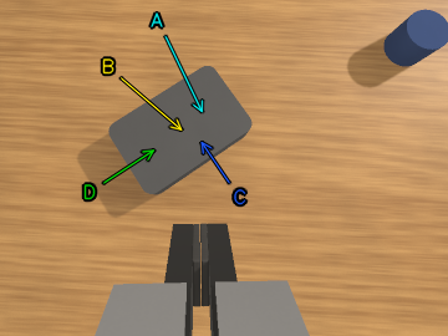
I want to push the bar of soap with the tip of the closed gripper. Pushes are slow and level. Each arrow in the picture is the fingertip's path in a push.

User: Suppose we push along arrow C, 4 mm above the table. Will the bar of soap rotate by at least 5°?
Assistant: Yes.
